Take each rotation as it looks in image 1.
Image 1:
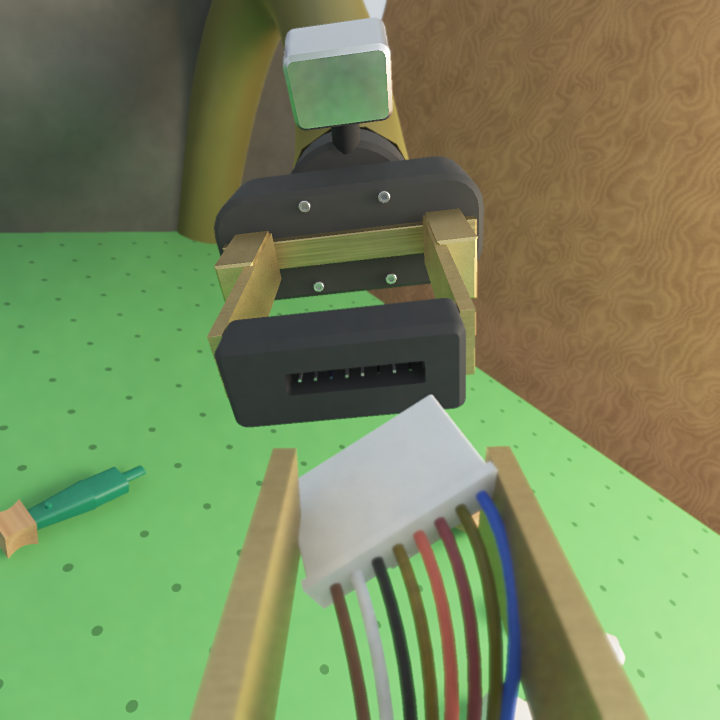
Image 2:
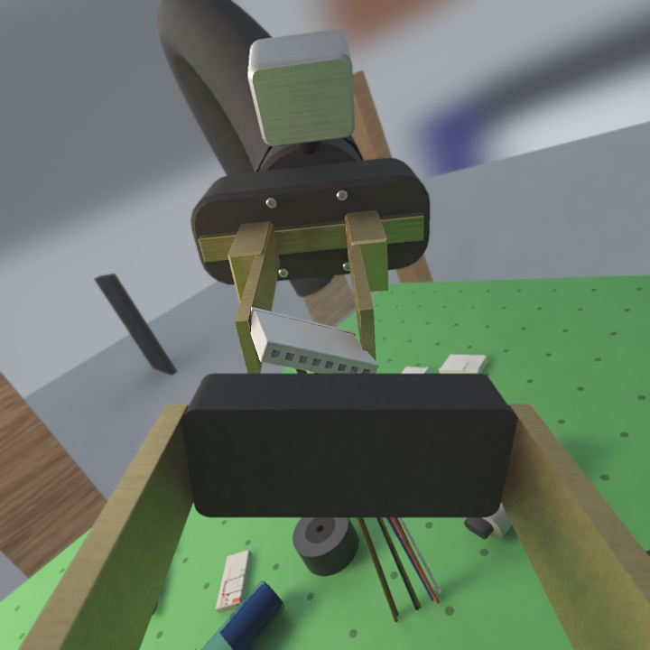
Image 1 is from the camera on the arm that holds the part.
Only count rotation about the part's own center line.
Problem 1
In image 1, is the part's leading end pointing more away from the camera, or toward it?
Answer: away
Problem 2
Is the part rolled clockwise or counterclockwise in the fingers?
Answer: counterclockwise
